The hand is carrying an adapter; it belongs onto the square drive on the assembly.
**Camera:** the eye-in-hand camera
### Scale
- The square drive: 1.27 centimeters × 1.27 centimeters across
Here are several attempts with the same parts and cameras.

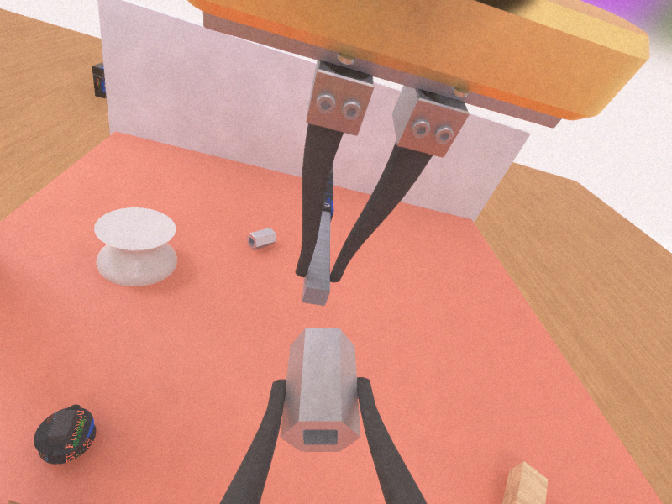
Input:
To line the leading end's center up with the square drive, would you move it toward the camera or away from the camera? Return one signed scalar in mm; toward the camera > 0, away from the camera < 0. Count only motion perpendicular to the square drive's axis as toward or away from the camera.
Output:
2.8
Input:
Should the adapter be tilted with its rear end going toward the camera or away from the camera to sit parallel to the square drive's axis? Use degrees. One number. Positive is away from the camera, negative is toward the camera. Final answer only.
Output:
3.8
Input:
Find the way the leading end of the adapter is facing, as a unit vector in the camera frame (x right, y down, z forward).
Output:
[-0.01, -0.63, 0.78]

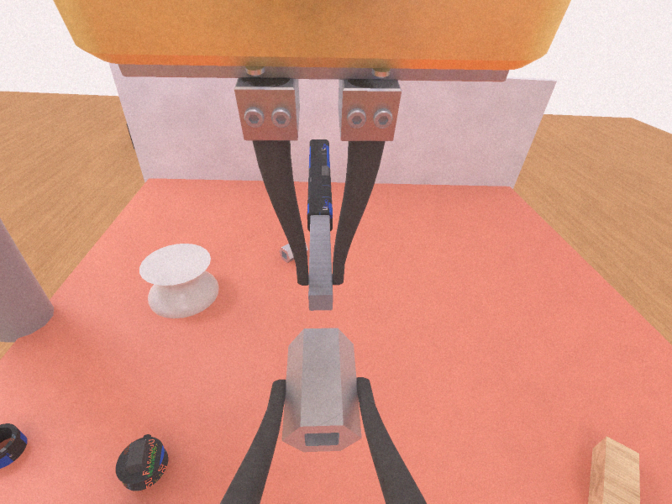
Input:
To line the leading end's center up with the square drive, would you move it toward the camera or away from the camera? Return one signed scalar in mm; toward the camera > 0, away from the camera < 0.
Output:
0.0
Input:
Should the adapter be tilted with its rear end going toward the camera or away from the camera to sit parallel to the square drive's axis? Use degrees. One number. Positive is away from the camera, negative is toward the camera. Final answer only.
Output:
0.0
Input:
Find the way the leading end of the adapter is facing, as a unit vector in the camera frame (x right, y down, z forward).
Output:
[-0.04, -0.68, 0.74]

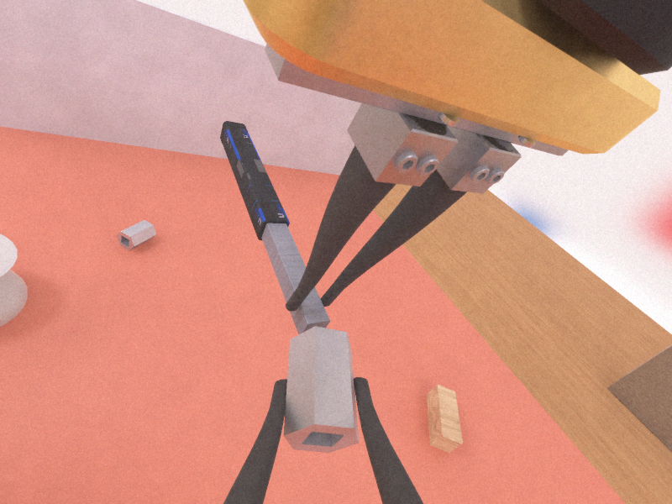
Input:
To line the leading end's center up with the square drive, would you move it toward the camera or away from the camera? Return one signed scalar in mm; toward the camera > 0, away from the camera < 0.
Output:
-0.1
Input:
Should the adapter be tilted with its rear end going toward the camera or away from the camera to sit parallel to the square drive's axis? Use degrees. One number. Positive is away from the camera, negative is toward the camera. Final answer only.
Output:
13.1
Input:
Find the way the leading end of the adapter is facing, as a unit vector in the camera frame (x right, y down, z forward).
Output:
[-0.04, -0.68, 0.74]

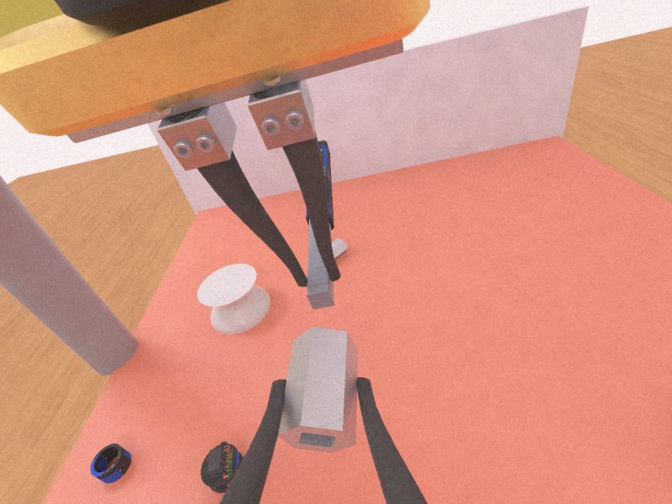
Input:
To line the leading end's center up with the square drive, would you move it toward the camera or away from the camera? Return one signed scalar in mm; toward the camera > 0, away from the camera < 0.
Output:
-5.0
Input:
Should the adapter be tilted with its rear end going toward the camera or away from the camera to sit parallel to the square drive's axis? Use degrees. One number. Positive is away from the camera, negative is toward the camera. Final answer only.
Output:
-1.6
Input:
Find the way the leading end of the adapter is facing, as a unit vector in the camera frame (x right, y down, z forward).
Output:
[0.06, -0.69, 0.72]

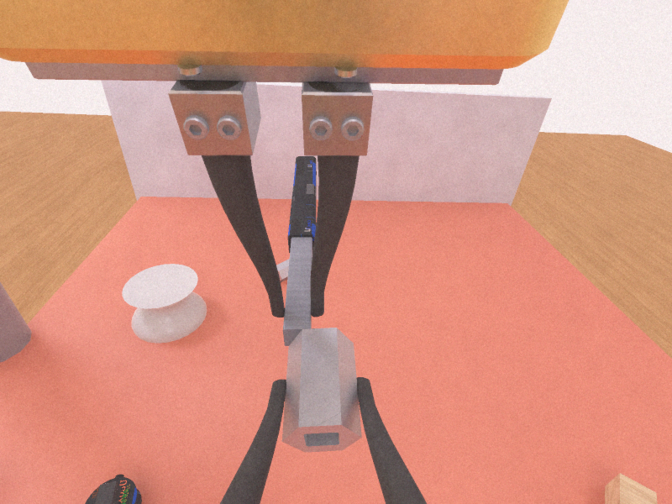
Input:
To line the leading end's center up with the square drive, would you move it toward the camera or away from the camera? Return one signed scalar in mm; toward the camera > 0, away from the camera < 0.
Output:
4.0
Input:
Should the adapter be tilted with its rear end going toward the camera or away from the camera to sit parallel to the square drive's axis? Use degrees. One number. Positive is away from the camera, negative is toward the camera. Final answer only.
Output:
-2.7
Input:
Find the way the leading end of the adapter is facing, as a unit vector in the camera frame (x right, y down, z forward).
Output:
[-0.04, -0.68, 0.74]

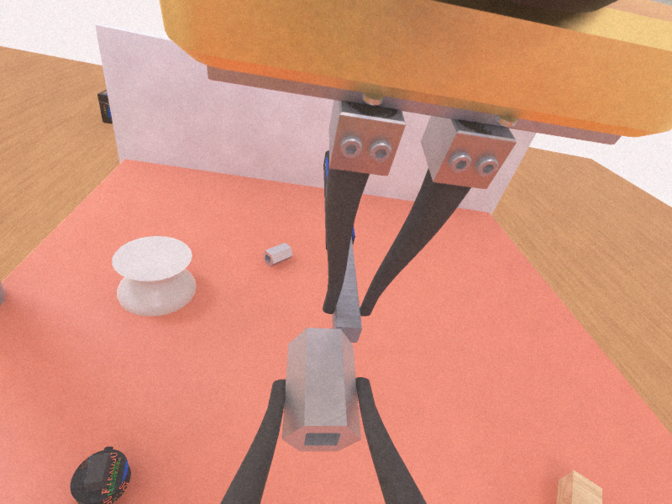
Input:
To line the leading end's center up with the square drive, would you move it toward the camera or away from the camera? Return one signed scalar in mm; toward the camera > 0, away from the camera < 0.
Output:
-2.5
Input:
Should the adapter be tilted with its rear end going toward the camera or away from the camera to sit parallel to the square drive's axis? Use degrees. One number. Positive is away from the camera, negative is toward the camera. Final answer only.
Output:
0.0
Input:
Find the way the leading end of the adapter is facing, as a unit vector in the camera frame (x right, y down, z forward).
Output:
[-0.04, -0.68, 0.74]

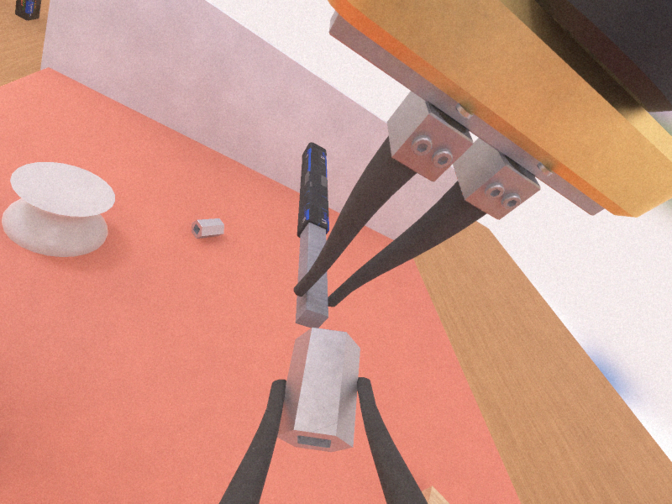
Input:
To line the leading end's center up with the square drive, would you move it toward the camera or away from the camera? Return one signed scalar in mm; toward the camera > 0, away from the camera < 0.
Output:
-1.2
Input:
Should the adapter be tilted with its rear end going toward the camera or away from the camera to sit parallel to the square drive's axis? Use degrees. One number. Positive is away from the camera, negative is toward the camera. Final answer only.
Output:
-6.0
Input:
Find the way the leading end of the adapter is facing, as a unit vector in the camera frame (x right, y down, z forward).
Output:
[0.11, -0.74, 0.66]

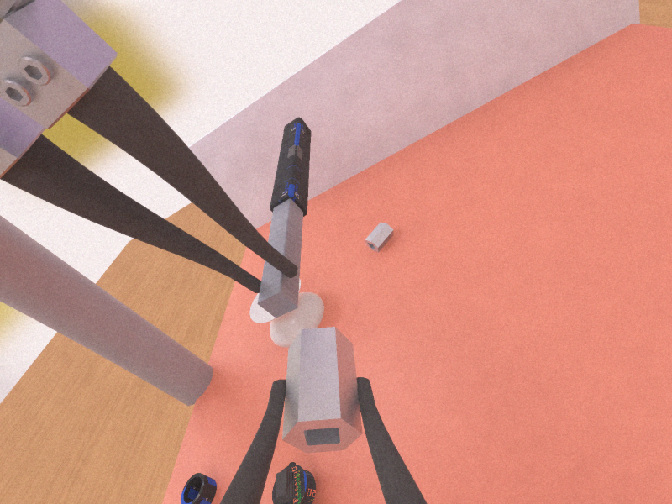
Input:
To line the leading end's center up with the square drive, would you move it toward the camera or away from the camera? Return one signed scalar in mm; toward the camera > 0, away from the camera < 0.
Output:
24.8
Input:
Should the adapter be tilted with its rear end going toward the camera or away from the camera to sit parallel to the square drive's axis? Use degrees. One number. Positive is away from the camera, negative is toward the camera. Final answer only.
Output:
4.9
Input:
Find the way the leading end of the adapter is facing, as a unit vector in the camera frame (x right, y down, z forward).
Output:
[-0.05, -0.62, 0.79]
